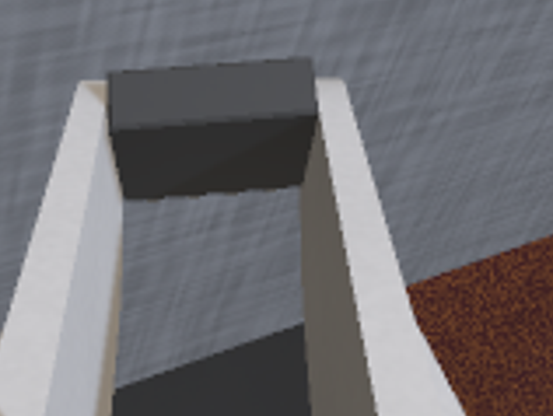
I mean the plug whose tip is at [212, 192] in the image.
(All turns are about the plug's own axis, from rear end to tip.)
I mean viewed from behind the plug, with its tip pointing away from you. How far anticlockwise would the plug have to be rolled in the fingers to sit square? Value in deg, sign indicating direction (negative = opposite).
-4

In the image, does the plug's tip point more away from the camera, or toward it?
away
